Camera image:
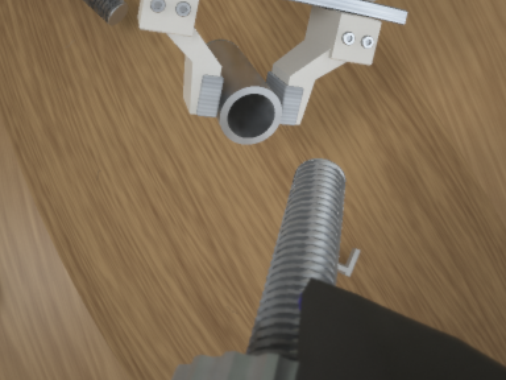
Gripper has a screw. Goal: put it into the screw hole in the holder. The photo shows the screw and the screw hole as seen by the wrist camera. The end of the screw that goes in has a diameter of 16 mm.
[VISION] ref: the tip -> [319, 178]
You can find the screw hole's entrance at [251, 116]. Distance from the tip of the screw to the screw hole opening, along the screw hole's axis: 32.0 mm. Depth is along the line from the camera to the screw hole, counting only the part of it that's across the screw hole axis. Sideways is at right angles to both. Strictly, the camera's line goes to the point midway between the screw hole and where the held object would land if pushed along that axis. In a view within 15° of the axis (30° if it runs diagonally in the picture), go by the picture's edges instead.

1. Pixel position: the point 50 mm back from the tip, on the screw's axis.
[296, 309]
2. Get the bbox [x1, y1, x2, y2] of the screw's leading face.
[296, 158, 343, 197]
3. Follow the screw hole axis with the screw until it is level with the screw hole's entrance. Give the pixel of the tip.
[284, 130]
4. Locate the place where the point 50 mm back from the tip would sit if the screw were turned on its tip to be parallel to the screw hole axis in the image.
[406, 296]
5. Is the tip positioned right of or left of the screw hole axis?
right
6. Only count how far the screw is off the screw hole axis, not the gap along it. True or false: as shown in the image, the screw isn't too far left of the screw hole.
True
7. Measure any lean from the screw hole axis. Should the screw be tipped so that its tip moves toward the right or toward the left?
Its tip should move toward the left.
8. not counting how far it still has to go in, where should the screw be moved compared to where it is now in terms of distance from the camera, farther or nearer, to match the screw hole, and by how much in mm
nearer, 12 mm
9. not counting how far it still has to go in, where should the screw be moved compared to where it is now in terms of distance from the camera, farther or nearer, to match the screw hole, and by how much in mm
nearer, 12 mm
